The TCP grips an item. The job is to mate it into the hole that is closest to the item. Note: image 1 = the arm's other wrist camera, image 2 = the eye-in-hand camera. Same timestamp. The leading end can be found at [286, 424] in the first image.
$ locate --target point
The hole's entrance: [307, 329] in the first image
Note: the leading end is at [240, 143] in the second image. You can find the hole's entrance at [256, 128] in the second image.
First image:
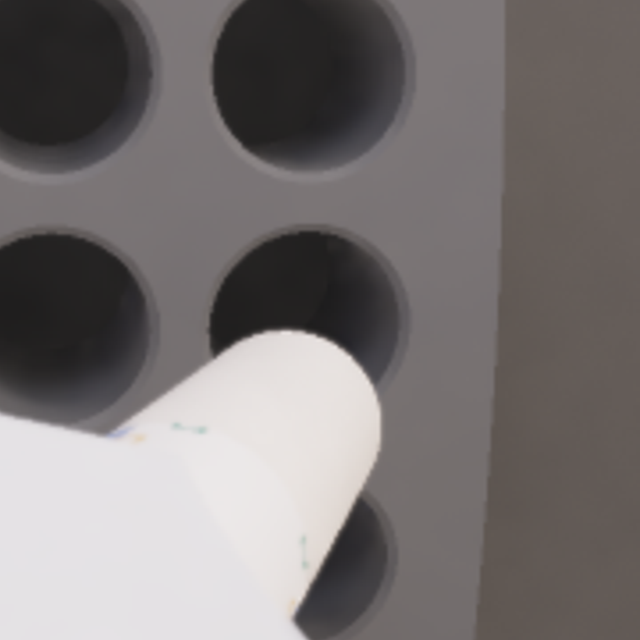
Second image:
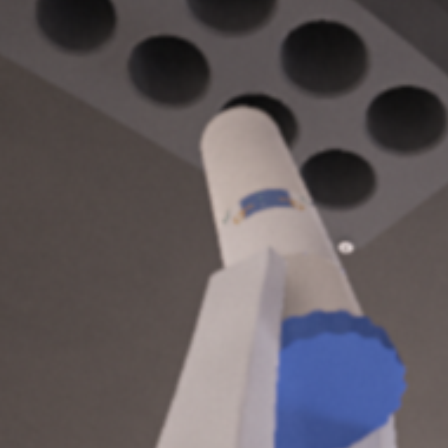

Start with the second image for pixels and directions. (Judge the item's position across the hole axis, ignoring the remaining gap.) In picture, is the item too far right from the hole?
No
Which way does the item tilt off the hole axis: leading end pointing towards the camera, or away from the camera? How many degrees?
away, 17°
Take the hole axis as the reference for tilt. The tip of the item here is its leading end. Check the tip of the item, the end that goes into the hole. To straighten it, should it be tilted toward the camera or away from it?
Toward the camera
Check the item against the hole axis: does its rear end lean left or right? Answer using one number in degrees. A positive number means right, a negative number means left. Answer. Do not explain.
+12
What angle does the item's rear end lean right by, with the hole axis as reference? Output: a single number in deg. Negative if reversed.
+12
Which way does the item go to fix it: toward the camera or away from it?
Away from the camera, 9.1 mm.
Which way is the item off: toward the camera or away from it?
Toward the camera, 9.1 mm.
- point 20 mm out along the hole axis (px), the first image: [337, 362]
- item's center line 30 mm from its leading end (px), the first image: [234, 484]
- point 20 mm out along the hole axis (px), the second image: [249, 165]
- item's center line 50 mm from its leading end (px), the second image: [266, 223]
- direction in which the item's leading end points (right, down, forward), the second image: [-0.15, -0.59, 0.79]
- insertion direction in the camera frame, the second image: [0.11, -0.78, 0.62]
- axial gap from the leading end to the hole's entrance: 20.9 mm
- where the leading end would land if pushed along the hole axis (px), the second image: [248, 104]
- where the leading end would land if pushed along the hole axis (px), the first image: [260, 383]
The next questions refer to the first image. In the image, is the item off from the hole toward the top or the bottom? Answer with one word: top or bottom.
bottom
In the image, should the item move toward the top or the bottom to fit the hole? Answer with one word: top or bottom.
top
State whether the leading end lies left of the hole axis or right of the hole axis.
left
